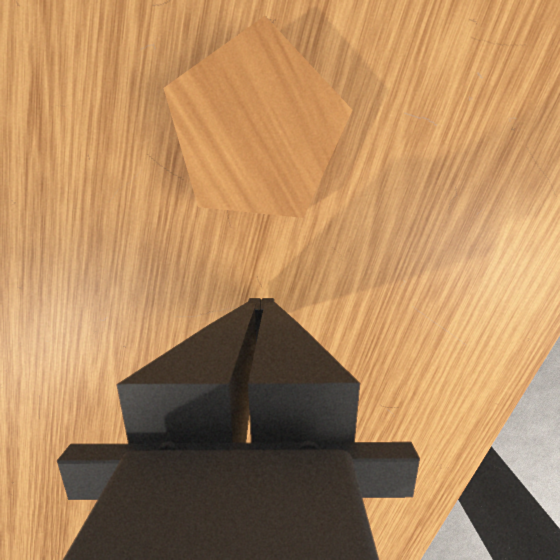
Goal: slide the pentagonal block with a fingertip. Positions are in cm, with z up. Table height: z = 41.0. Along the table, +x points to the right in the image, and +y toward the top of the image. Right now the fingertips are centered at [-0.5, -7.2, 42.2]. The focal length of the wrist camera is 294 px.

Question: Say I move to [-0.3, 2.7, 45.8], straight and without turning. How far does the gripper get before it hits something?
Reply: All the way

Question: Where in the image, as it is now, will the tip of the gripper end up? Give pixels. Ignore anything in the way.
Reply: [257, 105]

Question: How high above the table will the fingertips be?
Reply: 4.8 cm
